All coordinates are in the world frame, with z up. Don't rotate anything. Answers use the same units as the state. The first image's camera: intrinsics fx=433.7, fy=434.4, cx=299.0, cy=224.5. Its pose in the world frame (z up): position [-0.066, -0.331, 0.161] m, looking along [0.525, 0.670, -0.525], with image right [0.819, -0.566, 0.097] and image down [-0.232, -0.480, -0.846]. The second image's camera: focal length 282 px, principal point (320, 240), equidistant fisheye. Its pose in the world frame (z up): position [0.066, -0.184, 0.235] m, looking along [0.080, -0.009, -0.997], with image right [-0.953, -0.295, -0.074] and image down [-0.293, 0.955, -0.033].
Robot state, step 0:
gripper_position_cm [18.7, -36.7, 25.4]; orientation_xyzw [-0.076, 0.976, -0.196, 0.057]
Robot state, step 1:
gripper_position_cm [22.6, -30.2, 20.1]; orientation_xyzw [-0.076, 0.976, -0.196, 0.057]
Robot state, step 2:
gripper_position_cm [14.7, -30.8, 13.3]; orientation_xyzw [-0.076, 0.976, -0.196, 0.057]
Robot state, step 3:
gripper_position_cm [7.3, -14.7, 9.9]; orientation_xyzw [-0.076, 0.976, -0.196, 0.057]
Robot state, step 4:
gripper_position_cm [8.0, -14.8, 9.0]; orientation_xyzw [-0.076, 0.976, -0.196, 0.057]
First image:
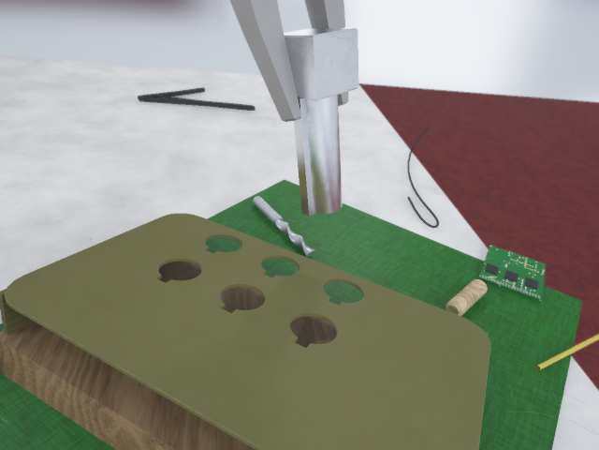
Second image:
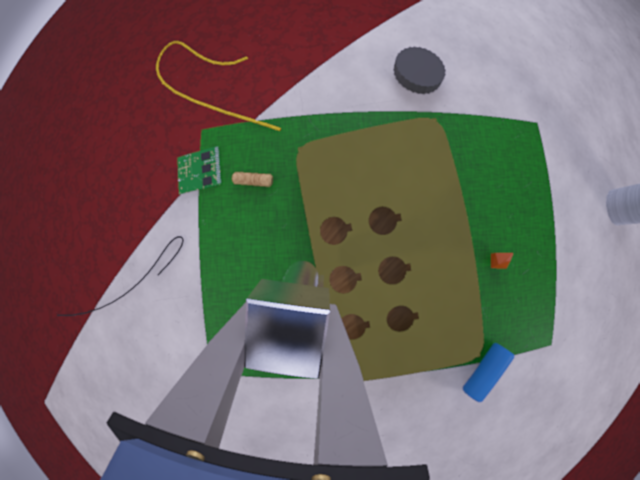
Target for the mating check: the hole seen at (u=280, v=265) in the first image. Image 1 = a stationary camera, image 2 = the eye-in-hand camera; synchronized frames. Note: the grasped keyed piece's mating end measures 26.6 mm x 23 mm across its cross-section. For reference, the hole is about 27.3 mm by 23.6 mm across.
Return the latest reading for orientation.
[-0.076, 0.976, -0.196, 0.057]

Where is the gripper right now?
[8.0, -14.8, 9.0]

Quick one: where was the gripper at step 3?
[7.3, -14.7, 9.9]

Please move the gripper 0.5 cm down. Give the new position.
[8.0, -14.8, 8.5]
